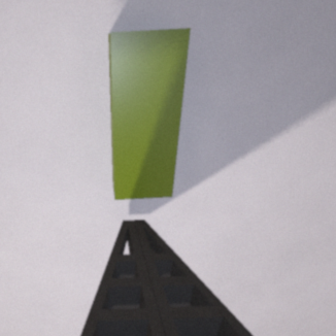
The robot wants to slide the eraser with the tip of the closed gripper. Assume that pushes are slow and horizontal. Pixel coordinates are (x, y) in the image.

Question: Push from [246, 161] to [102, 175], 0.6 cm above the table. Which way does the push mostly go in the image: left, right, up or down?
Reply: left

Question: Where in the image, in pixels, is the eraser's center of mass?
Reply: [143, 123]

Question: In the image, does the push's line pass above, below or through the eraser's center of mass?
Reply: Below it

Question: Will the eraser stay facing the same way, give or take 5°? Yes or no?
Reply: No
